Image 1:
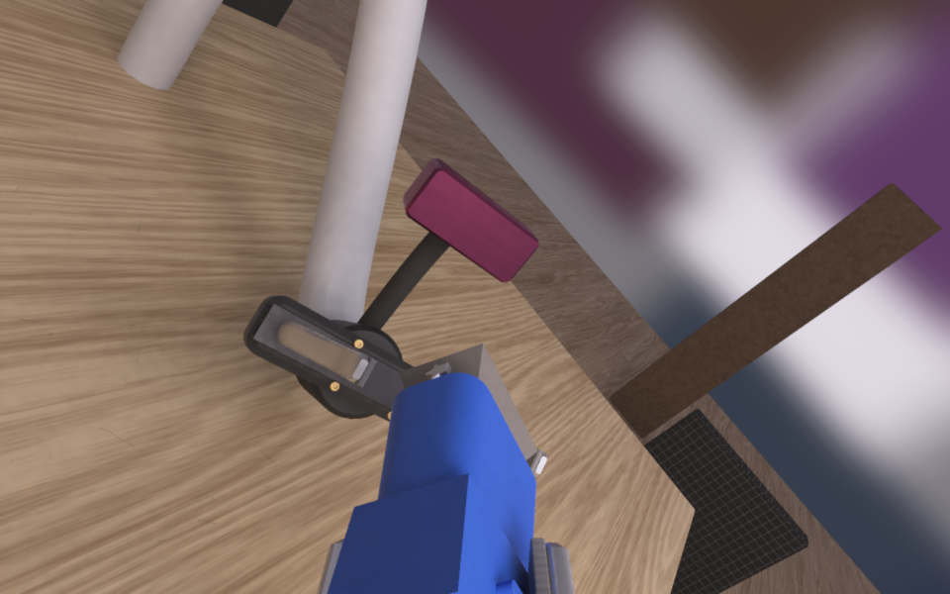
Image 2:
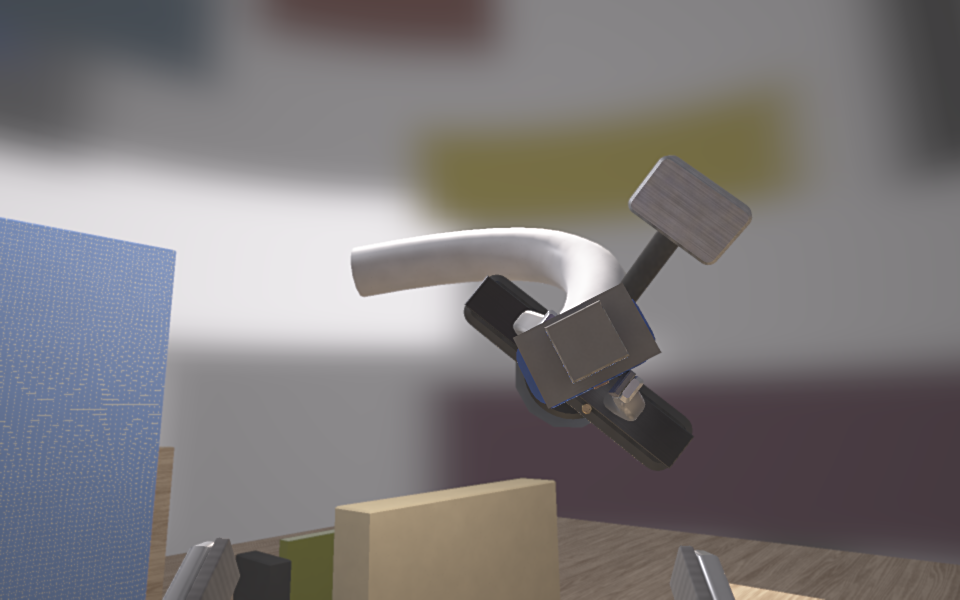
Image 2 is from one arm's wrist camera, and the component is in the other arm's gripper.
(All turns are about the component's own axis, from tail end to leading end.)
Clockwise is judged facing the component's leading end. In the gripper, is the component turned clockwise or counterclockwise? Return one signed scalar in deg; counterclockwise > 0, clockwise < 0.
-25

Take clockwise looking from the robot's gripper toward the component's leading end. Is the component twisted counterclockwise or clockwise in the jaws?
counterclockwise

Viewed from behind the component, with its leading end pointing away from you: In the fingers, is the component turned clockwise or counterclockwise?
counterclockwise
